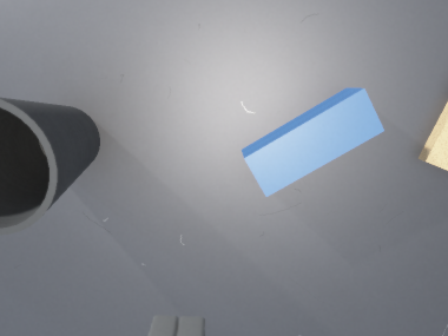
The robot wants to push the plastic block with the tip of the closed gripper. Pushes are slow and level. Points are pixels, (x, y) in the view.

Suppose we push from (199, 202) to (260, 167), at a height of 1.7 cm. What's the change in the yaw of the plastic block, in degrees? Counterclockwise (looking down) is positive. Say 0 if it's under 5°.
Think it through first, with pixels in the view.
In the view, it goes mostly right.
The center of mass is at (307, 140).
The push's line passes through the center of mass.
Pushing right, through the center of mass, slides it with almost no turn.
Answer: 0
